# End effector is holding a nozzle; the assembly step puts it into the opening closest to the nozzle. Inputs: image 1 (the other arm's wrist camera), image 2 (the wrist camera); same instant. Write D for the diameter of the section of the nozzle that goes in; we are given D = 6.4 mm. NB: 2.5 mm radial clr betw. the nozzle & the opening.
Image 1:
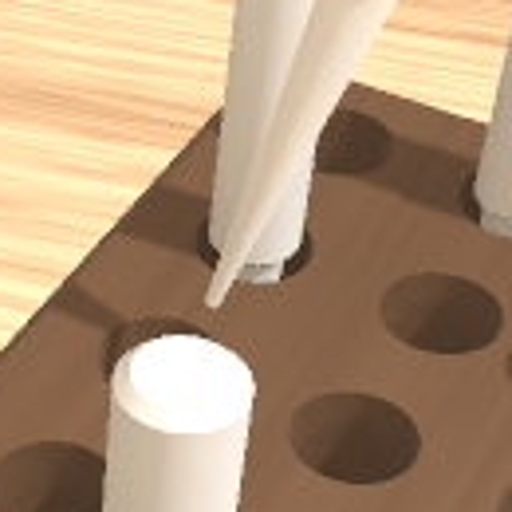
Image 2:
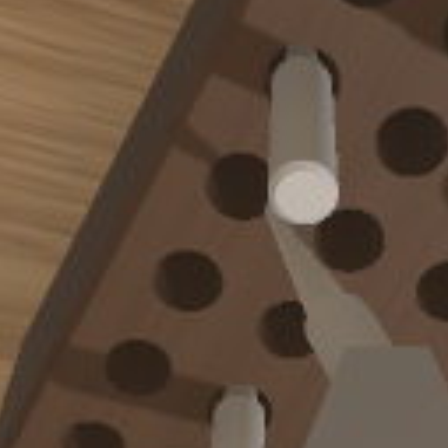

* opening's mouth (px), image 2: (242, 186)
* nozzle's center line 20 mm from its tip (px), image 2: (303, 266)
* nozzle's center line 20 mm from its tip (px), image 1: (297, 119)
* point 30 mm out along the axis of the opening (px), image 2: (234, 282)
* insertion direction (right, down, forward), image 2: [-0.05, -0.60, 0.80]
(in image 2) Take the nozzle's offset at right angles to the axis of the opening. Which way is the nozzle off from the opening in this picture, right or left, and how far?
Right, 4.1 mm
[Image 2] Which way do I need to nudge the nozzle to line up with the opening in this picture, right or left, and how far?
Left, 4.1 mm
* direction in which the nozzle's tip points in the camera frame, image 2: [-0.31, -0.55, 0.78]
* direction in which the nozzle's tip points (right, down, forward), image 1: [-0.23, 0.67, 0.71]
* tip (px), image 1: (211, 303)
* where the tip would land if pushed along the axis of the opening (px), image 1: (204, 361)
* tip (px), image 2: (267, 208)
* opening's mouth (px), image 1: (159, 358)
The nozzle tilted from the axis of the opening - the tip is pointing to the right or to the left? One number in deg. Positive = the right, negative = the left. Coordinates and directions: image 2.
-15
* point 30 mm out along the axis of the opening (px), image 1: (186, 81)
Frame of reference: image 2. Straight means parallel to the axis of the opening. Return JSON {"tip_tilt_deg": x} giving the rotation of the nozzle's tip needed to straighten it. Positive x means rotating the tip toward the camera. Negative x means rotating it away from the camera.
{"tip_tilt_deg": 3}
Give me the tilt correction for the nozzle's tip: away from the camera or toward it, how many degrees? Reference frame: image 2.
Toward the camera, 3°
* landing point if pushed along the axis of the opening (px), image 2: (268, 188)
